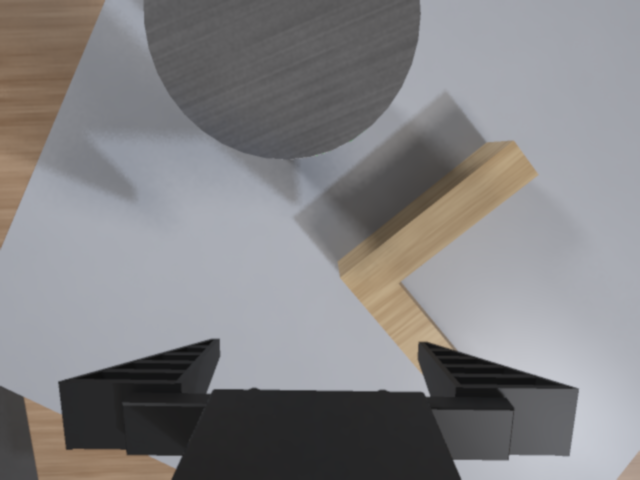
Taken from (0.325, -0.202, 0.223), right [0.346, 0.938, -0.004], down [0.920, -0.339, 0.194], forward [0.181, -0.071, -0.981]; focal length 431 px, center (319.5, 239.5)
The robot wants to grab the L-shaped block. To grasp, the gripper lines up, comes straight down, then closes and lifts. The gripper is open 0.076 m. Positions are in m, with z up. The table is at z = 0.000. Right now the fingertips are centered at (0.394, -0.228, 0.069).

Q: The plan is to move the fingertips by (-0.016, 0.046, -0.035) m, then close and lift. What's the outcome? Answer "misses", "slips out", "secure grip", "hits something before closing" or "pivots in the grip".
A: misses

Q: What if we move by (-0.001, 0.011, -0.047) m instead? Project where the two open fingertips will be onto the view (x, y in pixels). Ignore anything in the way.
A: (262, 296) and (417, 299)

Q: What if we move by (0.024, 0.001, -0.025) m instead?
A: (255, 368) and (424, 370)

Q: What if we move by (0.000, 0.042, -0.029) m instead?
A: (322, 288) and (494, 290)

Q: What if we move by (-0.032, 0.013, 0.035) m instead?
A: (190, 289) and (454, 293)
